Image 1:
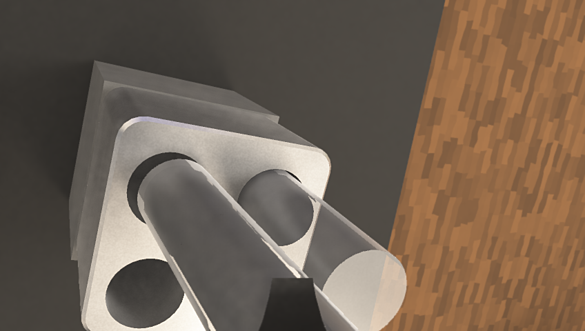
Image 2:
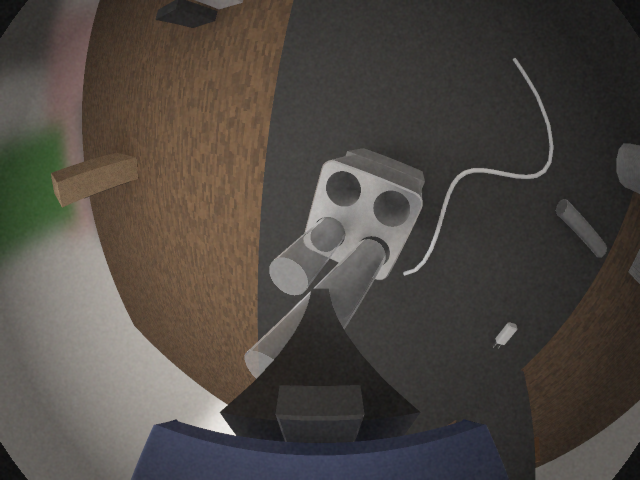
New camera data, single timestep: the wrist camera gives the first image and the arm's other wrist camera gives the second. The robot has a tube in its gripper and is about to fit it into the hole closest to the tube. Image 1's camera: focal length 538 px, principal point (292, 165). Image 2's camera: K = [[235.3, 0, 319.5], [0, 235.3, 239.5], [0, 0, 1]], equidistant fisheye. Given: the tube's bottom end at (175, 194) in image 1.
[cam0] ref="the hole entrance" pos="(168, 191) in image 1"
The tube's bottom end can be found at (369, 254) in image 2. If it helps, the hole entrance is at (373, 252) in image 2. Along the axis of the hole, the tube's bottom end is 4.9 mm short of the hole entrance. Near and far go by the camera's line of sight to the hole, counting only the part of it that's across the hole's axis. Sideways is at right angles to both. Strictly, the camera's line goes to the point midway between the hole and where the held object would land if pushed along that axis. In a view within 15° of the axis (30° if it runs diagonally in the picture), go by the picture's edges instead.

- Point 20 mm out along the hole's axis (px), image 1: (178, 209)
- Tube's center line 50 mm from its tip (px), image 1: (222, 258)
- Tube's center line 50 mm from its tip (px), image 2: (349, 281)
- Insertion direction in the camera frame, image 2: [0.38, -0.40, 0.84]
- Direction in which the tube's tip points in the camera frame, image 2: [0.46, -0.32, 0.83]
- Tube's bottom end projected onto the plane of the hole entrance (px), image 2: (371, 251)
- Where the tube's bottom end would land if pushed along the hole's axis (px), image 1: (173, 190)
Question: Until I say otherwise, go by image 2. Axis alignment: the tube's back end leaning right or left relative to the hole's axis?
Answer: Left
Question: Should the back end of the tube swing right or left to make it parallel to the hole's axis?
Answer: Right
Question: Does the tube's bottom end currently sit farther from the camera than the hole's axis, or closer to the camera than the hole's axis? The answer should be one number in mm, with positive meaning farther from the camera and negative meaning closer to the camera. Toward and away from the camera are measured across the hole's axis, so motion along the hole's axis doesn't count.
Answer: 1
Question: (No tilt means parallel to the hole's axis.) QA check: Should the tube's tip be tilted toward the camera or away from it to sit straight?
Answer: The tip should be tilted 2.6° toward the camera.
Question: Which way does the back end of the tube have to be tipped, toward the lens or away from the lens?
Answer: Away from the lens
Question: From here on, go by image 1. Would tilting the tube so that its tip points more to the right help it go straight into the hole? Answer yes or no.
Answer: yes
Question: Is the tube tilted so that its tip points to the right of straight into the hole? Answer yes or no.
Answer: no
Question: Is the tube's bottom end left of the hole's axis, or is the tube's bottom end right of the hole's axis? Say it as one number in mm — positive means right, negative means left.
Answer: 2
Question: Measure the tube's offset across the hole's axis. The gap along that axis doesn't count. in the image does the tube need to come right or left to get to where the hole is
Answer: left
